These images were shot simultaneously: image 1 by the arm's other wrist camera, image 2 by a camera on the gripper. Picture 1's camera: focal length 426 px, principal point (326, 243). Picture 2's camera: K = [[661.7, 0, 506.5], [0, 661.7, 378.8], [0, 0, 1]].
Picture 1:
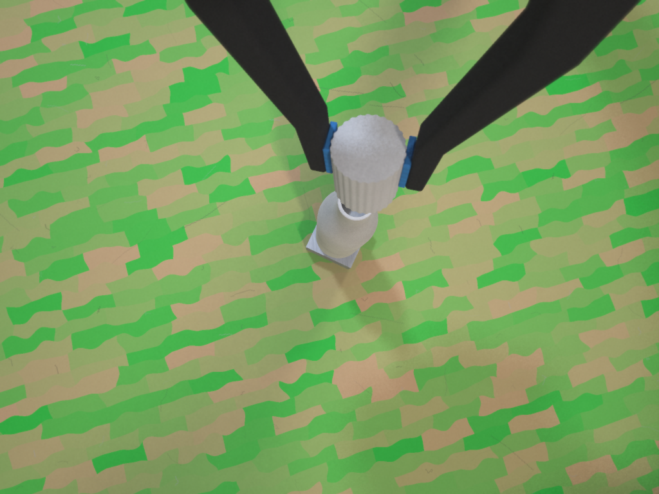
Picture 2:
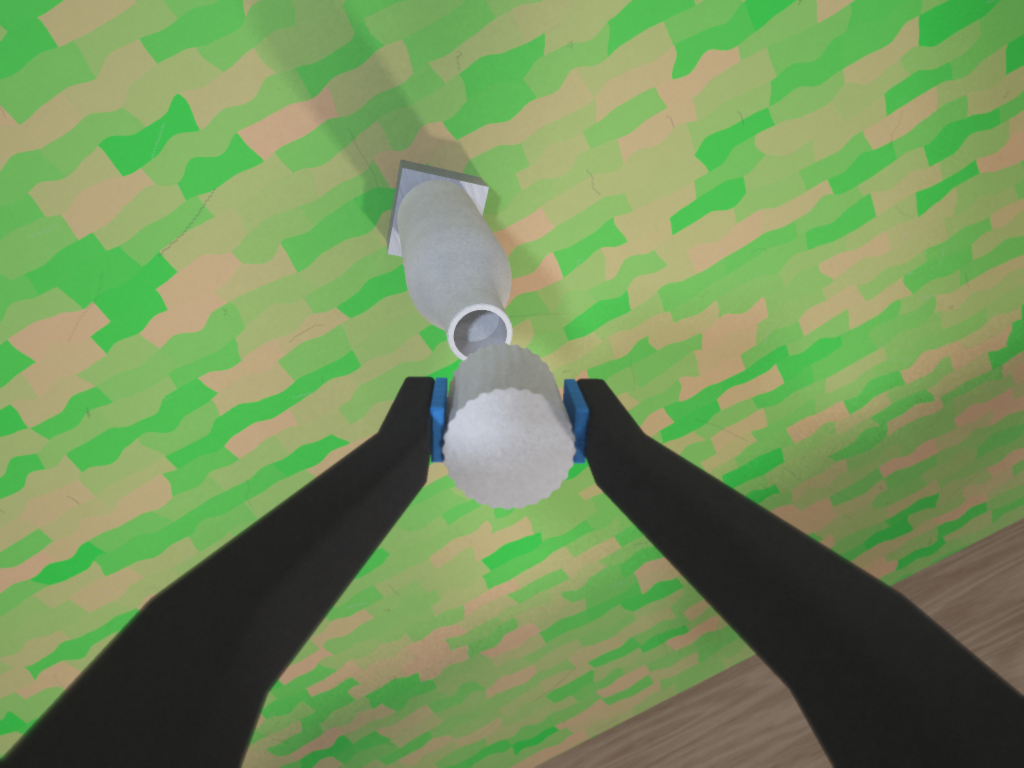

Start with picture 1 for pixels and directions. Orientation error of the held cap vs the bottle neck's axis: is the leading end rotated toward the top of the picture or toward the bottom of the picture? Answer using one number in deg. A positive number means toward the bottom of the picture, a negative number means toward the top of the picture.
9
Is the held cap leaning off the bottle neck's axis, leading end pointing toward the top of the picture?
No
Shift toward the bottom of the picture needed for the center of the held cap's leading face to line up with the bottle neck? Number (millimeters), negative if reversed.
-0.1
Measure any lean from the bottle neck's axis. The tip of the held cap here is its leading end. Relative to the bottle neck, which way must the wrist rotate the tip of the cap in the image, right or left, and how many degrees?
Left, 6 degrees
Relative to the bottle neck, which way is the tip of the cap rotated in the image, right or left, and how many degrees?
Right, 6 degrees
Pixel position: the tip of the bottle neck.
(356, 201)
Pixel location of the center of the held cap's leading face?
(366, 184)
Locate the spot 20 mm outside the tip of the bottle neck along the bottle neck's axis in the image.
(361, 192)
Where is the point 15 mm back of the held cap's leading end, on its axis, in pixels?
(367, 166)
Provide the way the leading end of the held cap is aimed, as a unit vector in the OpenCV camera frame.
[0.07, 0.26, 0.96]
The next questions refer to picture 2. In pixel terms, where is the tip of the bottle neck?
(480, 335)
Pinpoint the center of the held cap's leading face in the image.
(502, 395)
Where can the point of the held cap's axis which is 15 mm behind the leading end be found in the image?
(505, 421)
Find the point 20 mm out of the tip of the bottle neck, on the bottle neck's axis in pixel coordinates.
(492, 367)
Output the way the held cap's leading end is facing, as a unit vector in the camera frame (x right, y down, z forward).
[-0.05, -0.33, 0.94]
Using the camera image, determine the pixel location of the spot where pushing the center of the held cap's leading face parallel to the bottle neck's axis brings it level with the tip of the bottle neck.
(480, 335)
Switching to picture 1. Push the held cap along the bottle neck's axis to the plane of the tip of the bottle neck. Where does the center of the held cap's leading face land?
(356, 201)
